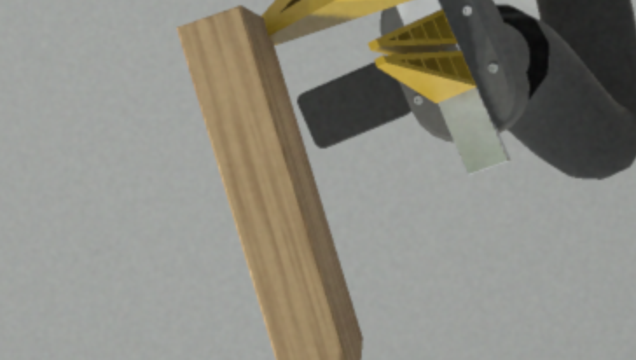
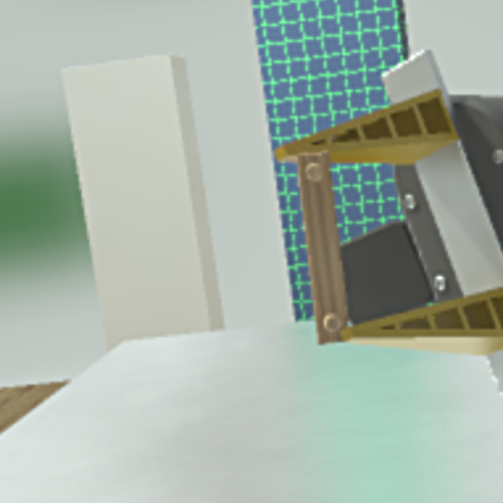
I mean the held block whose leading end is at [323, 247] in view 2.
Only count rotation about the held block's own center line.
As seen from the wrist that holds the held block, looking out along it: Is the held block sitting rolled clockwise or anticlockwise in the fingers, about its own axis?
anticlockwise
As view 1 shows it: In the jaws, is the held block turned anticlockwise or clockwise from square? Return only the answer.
anticlockwise
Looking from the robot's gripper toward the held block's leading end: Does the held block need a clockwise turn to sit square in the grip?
yes
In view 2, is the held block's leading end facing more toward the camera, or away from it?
toward
